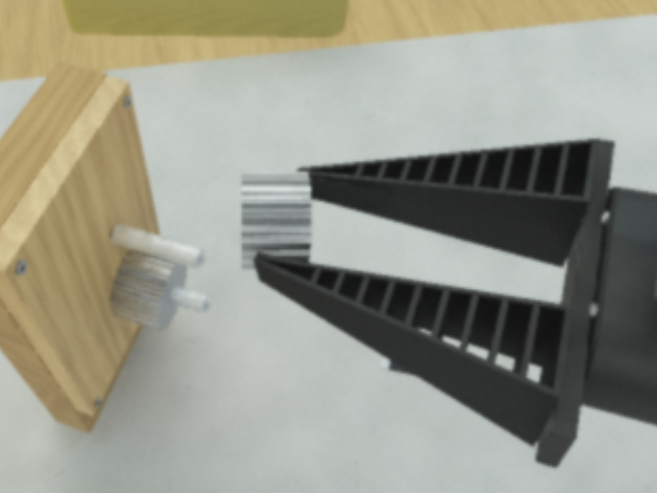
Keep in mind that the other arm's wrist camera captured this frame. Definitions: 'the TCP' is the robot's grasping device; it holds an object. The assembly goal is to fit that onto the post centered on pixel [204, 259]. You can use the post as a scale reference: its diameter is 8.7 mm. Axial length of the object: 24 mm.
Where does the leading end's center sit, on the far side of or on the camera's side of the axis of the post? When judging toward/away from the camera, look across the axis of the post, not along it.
Camera's side

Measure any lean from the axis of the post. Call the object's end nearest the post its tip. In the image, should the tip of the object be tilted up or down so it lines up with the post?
up

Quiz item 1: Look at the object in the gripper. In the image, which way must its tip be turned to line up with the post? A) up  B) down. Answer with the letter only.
A

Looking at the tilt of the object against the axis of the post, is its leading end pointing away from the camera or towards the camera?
Towards

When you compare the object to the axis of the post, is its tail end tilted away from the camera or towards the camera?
Away
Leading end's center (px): (241, 221)
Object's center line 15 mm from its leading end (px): (283, 221)
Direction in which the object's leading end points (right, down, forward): [-1.00, 0.00, 0.00]
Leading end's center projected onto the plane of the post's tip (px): (199, 209)
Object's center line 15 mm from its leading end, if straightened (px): (281, 232)
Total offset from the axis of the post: 34 mm
